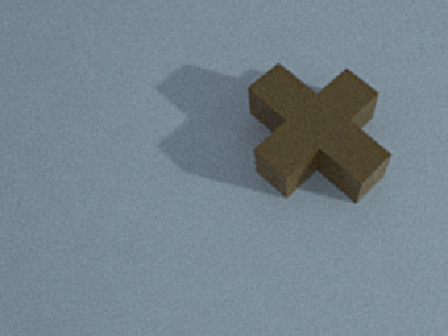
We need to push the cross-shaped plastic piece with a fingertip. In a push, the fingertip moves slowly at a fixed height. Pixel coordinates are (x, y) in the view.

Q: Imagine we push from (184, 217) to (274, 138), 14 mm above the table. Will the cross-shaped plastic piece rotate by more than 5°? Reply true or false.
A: true
